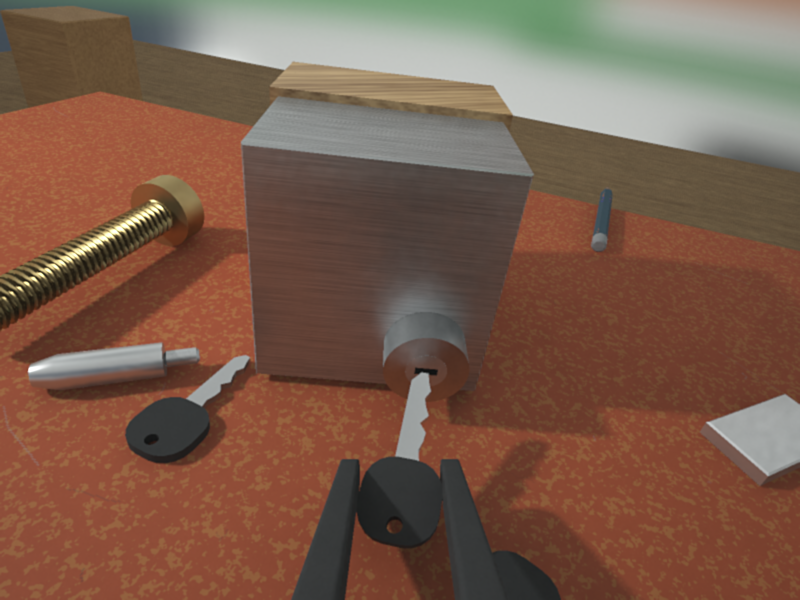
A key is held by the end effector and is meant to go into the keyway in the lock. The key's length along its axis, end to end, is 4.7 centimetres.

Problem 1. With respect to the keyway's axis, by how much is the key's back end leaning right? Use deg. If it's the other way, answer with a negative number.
-13
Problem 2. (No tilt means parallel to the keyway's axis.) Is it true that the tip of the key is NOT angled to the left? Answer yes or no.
yes
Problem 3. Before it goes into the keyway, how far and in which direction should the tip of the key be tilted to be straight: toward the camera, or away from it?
18° away from the camera
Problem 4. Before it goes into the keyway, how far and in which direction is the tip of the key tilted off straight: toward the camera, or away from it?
18° toward the camera
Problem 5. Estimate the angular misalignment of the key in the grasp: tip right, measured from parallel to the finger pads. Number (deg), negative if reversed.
12
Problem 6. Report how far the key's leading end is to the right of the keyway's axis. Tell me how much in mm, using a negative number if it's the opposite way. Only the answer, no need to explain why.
-0.4
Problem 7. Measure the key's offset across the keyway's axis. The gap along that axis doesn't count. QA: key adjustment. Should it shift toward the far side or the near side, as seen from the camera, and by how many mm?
Far side, 2.2 mm
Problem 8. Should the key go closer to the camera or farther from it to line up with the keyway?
Farther
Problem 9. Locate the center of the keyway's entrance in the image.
[426, 371]
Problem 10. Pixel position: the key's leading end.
[425, 375]
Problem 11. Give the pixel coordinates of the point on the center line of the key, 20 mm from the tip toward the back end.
[412, 438]
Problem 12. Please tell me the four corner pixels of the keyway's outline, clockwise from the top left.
[415, 367], [438, 369], [436, 375], [414, 373]
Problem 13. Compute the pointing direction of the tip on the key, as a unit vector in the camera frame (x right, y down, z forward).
[0.20, -0.78, 0.59]
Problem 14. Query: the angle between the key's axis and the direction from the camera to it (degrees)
62
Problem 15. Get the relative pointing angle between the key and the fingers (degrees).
41
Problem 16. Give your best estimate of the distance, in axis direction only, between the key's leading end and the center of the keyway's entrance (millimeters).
3.8
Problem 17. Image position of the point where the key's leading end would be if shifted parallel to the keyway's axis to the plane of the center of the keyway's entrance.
[424, 366]
